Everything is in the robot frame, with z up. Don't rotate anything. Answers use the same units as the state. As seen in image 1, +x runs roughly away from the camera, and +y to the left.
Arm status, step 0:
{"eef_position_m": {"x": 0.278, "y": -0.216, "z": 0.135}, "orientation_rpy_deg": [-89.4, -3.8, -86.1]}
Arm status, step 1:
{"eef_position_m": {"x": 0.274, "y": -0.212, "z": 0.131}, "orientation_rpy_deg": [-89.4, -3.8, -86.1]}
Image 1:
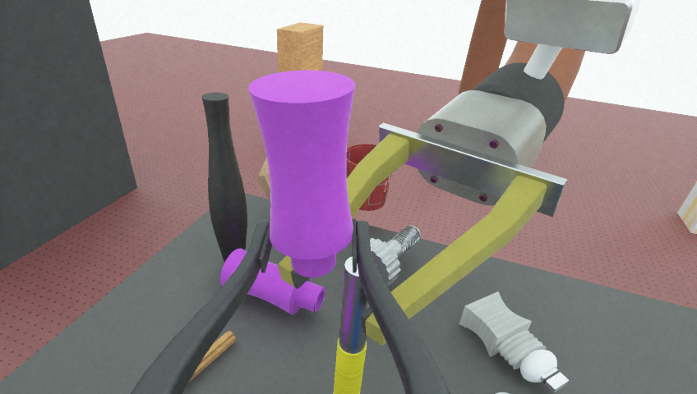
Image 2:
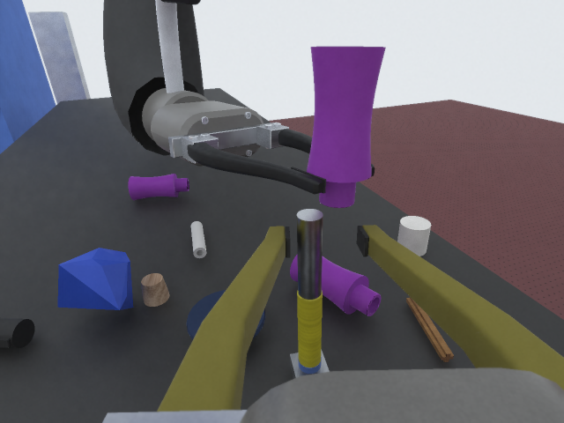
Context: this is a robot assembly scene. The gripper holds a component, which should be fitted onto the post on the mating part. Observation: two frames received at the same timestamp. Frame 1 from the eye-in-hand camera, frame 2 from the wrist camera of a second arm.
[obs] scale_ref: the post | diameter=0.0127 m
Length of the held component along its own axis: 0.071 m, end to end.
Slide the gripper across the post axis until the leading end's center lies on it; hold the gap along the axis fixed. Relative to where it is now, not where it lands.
{"x": 0.001, "y": -0.019, "z": 0.000}

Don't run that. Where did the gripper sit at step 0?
{"x": 0.278, "y": -0.216, "z": 0.135}

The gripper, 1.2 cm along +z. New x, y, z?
{"x": 0.274, "y": -0.212, "z": 0.143}
